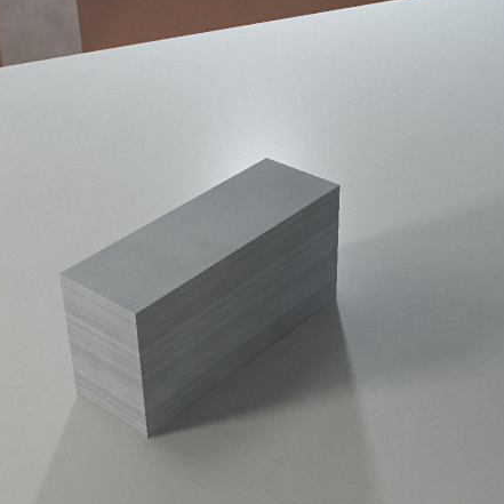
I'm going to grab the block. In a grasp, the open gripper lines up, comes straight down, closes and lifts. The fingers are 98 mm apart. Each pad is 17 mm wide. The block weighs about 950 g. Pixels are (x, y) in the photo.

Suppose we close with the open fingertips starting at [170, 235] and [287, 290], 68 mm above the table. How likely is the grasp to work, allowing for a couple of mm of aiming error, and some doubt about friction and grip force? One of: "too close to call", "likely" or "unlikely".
likely
